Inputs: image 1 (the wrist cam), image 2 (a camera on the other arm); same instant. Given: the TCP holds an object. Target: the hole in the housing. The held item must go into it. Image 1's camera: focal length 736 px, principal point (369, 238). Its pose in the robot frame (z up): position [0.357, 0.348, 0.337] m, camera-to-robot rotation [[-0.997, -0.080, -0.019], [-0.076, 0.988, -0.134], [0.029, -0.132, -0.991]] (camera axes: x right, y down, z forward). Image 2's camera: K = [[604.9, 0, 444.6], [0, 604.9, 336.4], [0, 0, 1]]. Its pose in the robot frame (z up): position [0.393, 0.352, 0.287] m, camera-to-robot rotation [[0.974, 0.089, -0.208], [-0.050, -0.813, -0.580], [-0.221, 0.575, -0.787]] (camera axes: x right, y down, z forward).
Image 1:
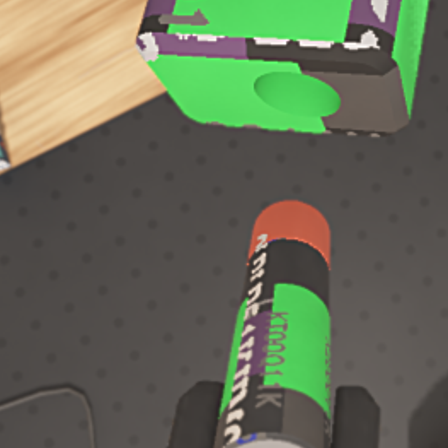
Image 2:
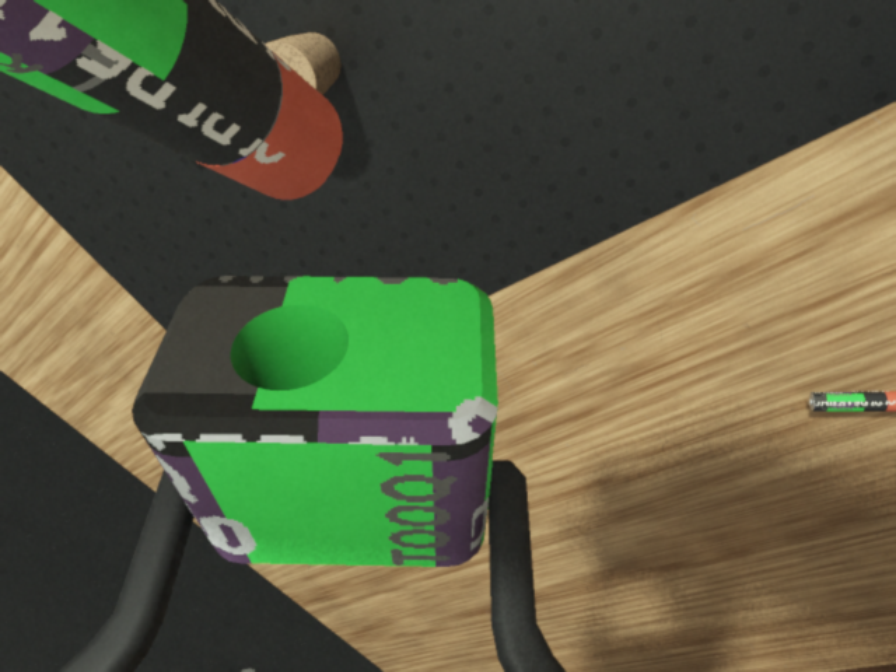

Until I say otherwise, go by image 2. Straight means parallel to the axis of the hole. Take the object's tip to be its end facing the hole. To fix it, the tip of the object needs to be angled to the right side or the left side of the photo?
It needs to be angled to the left side.
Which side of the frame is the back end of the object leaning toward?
Left
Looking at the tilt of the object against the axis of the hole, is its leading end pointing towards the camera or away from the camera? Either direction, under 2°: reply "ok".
Away
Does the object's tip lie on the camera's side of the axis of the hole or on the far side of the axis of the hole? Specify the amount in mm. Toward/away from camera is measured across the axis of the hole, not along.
10.8 mm to the far side
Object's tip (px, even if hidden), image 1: (291, 233)
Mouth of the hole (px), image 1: (297, 95)
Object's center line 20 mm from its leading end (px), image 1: (284, 318)
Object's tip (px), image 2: (292, 145)
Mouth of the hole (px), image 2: (290, 344)
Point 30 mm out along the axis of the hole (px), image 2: (199, 18)
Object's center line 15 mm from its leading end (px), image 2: (181, 71)
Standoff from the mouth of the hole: 14.9 mm
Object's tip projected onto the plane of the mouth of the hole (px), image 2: (317, 267)
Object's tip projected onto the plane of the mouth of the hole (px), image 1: (311, 136)
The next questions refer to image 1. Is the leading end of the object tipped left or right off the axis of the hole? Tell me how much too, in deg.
2° left
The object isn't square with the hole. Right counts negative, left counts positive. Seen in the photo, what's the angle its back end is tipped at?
-2°
